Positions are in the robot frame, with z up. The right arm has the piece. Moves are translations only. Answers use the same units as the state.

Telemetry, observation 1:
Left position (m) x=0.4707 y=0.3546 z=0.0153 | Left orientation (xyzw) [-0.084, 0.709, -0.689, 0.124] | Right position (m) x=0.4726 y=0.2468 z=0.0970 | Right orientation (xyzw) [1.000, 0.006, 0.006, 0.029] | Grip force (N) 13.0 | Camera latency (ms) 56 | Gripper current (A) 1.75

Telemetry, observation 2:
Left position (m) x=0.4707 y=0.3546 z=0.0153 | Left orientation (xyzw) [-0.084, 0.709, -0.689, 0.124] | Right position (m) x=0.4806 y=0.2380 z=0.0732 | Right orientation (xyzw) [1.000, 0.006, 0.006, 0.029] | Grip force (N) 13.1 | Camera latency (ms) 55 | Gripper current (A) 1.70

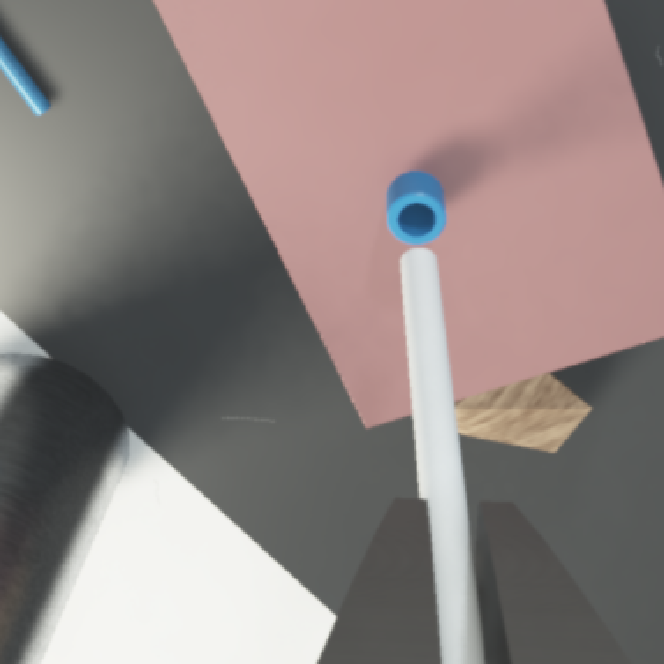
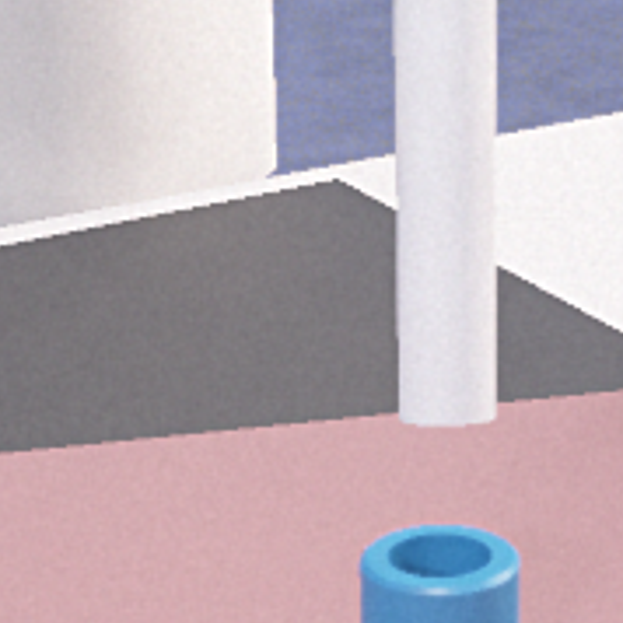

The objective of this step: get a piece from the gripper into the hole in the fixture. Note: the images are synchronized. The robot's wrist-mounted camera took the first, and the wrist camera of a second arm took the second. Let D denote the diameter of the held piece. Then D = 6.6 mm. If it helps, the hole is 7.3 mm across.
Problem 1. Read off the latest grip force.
13.1 N
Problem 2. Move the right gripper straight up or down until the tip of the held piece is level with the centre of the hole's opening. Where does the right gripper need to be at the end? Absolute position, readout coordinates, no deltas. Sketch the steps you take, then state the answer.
Now at x=0.4806 y=0.2380 z=0.0732
Move by x=0.0000 y=0.0000 z=-0.0087
x: 0.4806 + 0.0000 = 0.4806
y: 0.2380 + 0.0000 = 0.2380
z: 0.0732 - 0.0087 = 0.0645
=> x=0.4806 y=0.2380 z=0.0645
